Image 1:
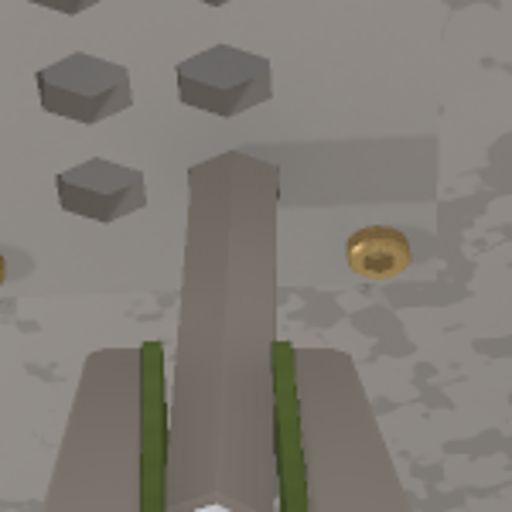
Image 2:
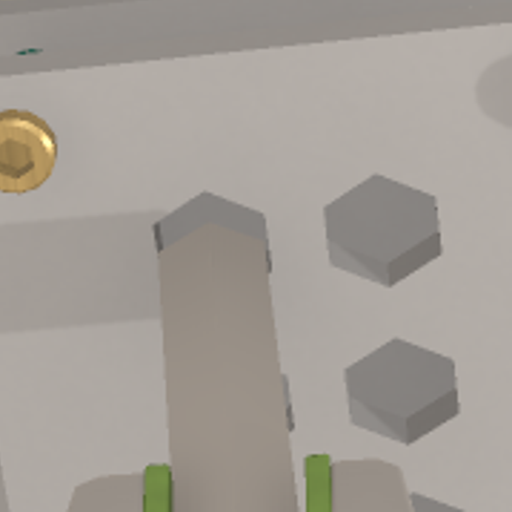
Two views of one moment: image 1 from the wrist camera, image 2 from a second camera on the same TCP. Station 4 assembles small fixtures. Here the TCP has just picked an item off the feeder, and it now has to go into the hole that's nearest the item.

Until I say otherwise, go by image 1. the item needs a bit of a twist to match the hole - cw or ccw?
ccw
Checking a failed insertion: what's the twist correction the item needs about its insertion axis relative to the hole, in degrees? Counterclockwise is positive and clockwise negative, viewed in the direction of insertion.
2.4°
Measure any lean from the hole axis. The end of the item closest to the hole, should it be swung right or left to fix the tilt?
It should be swung left.
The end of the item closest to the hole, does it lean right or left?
It leans right.
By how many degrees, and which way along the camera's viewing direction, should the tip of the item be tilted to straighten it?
8.6° toward the camera
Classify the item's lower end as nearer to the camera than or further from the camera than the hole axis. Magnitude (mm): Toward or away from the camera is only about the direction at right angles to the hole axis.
nearer, 1 mm
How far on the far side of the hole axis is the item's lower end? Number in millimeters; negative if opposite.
-1
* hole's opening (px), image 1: [234, 184]
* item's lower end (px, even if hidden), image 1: [234, 183]
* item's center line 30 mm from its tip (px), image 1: [221, 470]
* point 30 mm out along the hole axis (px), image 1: [257, 507]
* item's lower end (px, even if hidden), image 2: [213, 266]
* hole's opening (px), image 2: [212, 248]
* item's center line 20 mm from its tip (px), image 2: [232, 473]
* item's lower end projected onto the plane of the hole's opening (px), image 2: [213, 260]
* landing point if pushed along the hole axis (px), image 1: [234, 176]
